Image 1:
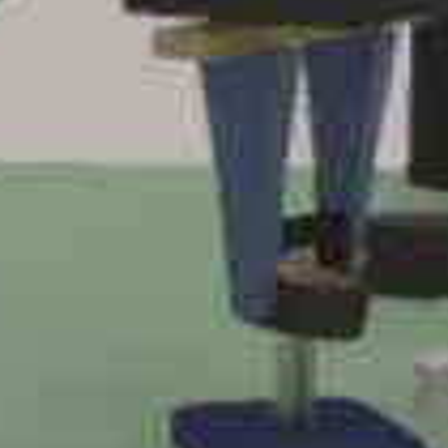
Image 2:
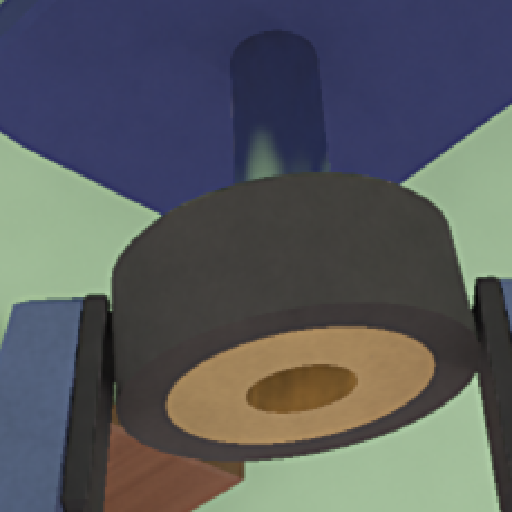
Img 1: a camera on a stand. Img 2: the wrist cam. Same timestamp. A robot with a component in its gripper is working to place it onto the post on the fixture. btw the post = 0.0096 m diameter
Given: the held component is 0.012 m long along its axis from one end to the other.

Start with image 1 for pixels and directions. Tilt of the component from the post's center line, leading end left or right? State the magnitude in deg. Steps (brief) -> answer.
Leading end at (296, 323)
10 mm back along its center line: (305, 282)
If it were straight, that would be at (297, 281)
The difference has a component of 7.2 px right
At about 4.28 px/mm, that's 7.2 / 4.28 = 1.7 mm
Its back end leans asin(1.7 / 10) = 10° that way, so its leading end points left
Answer: Left, 10 degrees

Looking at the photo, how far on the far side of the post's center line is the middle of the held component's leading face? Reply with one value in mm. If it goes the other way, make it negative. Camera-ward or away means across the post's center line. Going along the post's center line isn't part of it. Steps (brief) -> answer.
Image 1: leading end at (296, 323), post at (295, 335)
Image 2: leading end at (282, 260), post at (285, 231)
Let g be the gap along the axis, d the offset away from image 1's camera, and s the offset to the right in image 1
s ≈ 0.2 mm
In image 1 it looks 2.7 mm out along the axis: 0.98 g + 0.2 d = 2.7
In image 2 it looks -0.5 mm across the axis (right is positive): 0.89 d + 0.46 s = -0.5
Solving: g = 2.9 mm, d = -0.7 mm
Answer: -0.7
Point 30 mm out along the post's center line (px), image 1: (298, 208)
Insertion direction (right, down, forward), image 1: [-0.03, 0.98, 0.19]
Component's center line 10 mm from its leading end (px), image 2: (298, 364)
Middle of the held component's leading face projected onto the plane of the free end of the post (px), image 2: (280, 234)
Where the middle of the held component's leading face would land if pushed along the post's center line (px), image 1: (296, 335)
